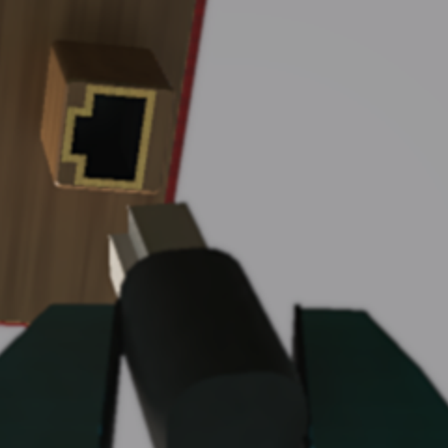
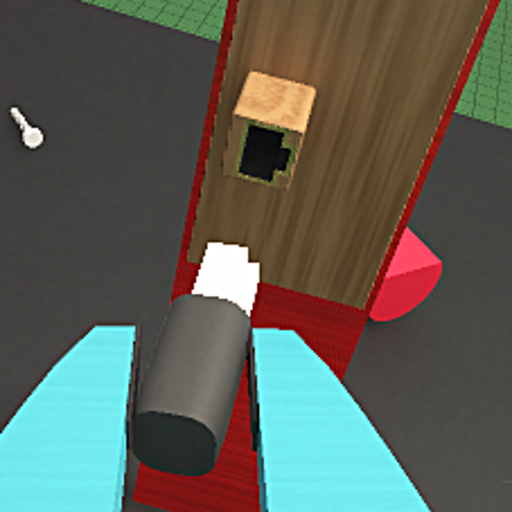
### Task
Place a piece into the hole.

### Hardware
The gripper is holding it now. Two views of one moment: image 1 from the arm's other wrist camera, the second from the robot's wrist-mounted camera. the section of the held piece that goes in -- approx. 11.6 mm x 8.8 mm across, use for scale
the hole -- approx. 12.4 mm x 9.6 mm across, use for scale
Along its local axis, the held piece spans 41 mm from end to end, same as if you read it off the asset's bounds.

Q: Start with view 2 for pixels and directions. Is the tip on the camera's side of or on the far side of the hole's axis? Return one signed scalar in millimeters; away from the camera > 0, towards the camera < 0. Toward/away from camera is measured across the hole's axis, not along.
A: +0.4
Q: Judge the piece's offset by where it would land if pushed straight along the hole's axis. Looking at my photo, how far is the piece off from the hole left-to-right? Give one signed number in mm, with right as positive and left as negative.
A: +0.8 mm
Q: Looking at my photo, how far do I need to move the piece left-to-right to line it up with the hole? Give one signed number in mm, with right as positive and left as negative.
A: -0.8 mm
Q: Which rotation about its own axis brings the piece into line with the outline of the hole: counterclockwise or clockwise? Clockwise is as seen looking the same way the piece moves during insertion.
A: clockwise
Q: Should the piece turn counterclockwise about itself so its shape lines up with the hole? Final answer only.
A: no
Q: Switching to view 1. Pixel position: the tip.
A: (158, 249)
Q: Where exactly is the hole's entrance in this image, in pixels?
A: (114, 138)
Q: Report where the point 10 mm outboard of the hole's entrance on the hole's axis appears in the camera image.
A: (126, 165)
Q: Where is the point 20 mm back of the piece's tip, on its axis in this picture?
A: (192, 332)
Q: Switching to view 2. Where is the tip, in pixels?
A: (227, 269)
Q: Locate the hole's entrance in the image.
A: (260, 153)
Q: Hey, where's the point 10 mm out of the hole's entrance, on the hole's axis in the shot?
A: (252, 180)
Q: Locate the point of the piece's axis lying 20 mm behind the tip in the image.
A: (203, 347)
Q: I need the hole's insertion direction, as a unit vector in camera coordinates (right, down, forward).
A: [0.21, -0.67, 0.71]
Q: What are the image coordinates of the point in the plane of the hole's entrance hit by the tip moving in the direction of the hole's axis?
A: (263, 156)
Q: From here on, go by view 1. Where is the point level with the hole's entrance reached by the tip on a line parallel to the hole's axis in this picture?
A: (110, 134)
